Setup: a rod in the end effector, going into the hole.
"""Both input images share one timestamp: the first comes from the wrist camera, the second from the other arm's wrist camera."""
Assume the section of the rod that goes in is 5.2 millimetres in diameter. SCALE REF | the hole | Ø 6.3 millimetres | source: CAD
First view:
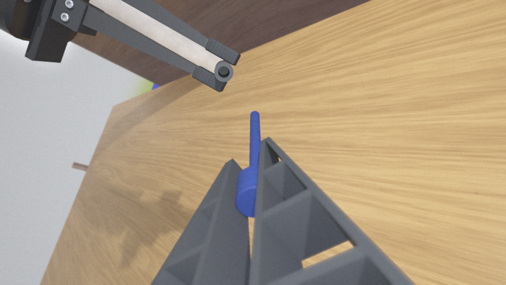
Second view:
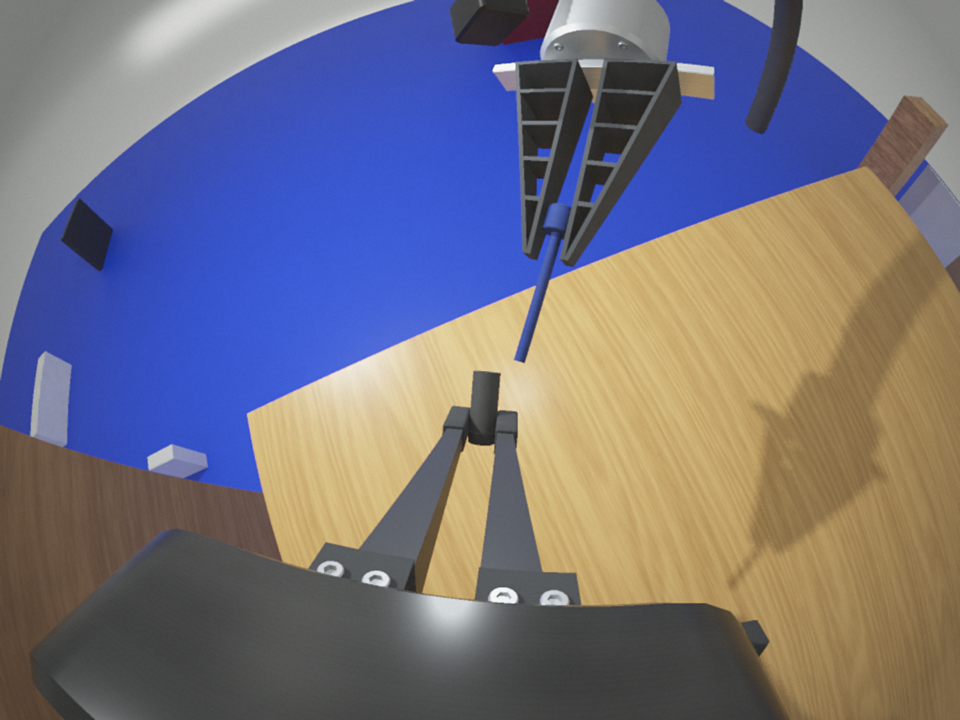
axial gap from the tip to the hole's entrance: 4 mm
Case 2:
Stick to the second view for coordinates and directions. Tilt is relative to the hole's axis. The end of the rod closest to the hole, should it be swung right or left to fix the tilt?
It should be swung right.
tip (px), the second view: (519, 361)
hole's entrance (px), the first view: (223, 72)
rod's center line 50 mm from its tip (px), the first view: (255, 165)
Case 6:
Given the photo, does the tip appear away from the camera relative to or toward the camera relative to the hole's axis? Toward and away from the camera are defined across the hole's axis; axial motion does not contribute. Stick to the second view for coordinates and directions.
away
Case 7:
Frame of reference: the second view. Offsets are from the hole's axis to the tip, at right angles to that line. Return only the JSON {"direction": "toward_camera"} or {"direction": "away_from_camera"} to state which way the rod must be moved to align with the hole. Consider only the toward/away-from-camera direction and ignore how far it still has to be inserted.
{"direction": "toward_camera"}
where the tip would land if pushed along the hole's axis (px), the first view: (254, 113)
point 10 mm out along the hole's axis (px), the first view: (224, 73)
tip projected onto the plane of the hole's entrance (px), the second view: (518, 371)
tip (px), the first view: (254, 115)
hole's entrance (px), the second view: (486, 371)
